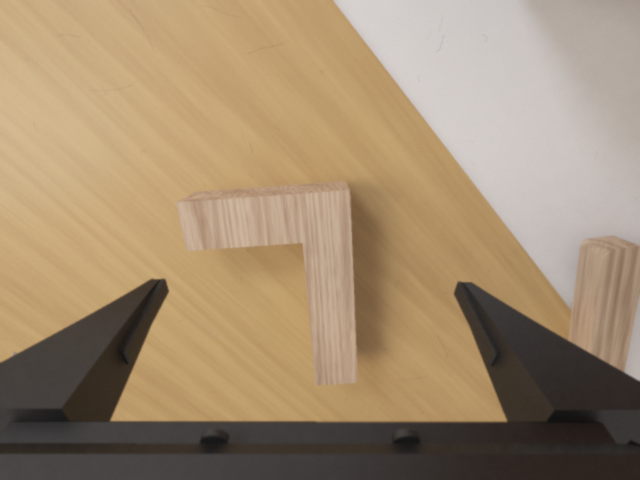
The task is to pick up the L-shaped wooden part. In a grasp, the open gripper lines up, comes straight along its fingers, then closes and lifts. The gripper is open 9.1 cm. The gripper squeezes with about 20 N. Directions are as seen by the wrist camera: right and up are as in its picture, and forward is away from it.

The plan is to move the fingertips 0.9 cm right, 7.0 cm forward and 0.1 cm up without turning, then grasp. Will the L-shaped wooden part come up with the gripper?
Yes.
